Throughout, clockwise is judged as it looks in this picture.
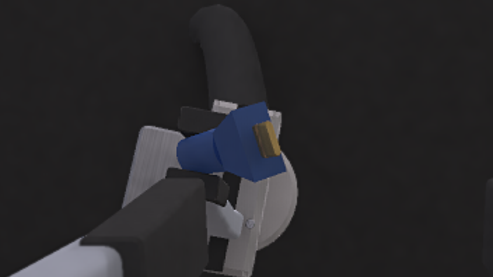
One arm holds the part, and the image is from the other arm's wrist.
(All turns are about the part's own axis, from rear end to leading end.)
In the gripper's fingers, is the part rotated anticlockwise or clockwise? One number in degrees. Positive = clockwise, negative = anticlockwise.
-30.6

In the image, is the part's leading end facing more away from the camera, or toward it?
Toward

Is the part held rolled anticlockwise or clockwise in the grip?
Anticlockwise
